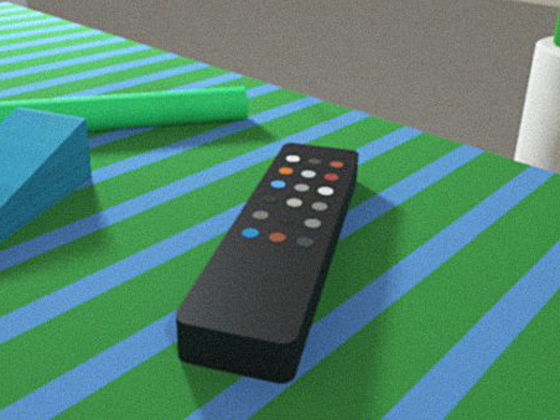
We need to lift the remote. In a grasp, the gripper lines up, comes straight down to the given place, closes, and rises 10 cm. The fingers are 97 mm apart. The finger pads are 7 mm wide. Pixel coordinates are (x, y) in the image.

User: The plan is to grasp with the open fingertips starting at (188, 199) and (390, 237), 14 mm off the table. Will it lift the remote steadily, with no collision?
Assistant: Yes.
